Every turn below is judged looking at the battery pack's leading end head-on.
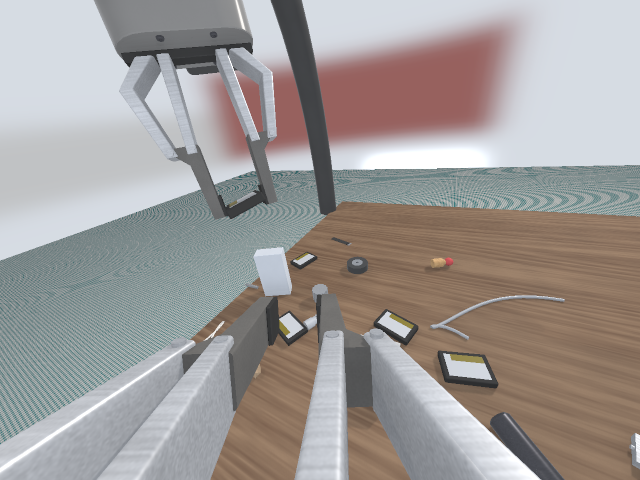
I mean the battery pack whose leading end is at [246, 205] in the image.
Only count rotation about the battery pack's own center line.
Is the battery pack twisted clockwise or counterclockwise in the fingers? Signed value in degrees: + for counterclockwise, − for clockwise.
13

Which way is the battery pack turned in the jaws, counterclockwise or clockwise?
Counterclockwise
